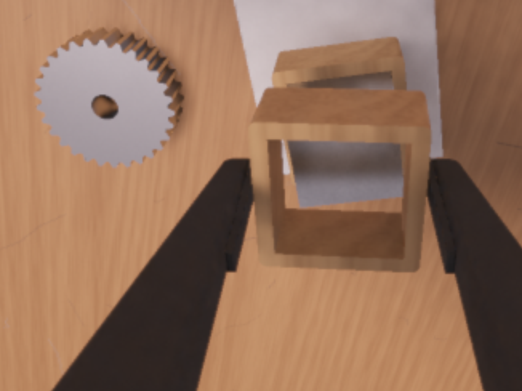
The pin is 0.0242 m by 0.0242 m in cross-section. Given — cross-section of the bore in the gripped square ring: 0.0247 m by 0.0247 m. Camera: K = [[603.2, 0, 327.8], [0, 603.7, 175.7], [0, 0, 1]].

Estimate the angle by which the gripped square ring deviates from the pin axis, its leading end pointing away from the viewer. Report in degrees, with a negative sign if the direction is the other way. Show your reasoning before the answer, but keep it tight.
Leading end at [343, 159]
10 mm back along its center line: [340, 185]
If it were straight, that would be at [343, 184]
The difference has a component of 0.8 px away from the viewer
At about 4.59 px/mm, that's 0.8 / 4.59 = 0.2 mm
Its back end leans asin(0.2 / 10) = 1° that way, so its leading end points toward the viewer
So: -1
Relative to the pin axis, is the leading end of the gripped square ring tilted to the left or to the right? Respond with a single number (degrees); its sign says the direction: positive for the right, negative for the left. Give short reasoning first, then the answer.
Leading end at [343, 159]
10 mm back along its center line: [340, 185]
If it were straight, that would be at [343, 184]
The difference has a component of 2.9 px to the left
At about 5.32 px/mm, that's 2.9 / 5.32 = 0.5 mm
Its back end leans asin(0.5 / 10) = 3° that way, so its leading end points to the right
So: 3
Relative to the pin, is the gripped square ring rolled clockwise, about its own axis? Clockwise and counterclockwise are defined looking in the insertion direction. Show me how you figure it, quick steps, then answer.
Across its leading end, its midline runs from [267, 157] to [420, 162]
Matched to the pin, that would run from [268, 166] to [420, 152]
So it's rolled about 8° clockwise
So: Yes
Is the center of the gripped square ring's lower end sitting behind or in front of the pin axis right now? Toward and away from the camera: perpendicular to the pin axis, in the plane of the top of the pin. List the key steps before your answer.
Leading end at [343, 159], pin at [345, 155]
Gap along the axis ≈ 9.4 mm
Pushed straight on, it lands at [343, 139]
Its miss has a component of 16.6 px toward the viewer
Scale that way ≈ 4.11 px/mm
Offset = 16.6 / 4.11 = 4.0 mm
So: In front
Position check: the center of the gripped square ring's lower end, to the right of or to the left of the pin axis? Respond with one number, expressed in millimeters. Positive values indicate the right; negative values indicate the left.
-0.4
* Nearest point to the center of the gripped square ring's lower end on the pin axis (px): [345, 177]
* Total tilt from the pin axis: 3°
